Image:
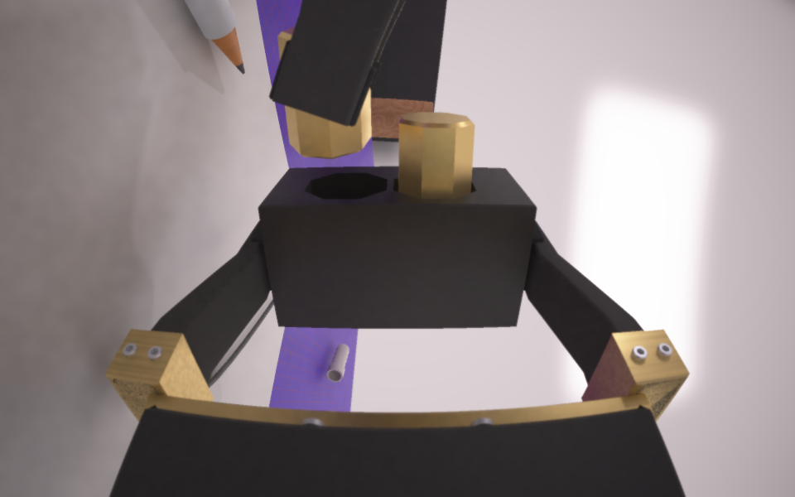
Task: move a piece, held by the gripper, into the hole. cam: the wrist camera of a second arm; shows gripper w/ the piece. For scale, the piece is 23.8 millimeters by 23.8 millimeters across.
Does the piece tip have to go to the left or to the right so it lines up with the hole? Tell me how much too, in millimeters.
right, 5 mm
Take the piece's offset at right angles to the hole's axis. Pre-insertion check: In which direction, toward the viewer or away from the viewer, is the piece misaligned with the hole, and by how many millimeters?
Toward the viewer, 6 mm
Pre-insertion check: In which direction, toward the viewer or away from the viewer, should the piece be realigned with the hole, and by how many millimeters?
Away from the viewer, 6 mm
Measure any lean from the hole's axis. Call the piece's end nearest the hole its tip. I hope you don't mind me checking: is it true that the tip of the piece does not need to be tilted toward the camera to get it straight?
No
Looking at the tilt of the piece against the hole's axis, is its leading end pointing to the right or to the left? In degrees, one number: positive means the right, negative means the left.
1
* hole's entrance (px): (346, 184)
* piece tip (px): (330, 143)
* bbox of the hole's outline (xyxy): [305, 172, 387, 199]
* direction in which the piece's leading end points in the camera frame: [-0.01, 0.77, 0.63]
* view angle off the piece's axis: 66 degrees
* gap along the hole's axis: 16 mm
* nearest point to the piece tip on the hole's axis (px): (344, 138)
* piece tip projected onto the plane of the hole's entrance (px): (333, 191)
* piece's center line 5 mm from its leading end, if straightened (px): (329, 127)
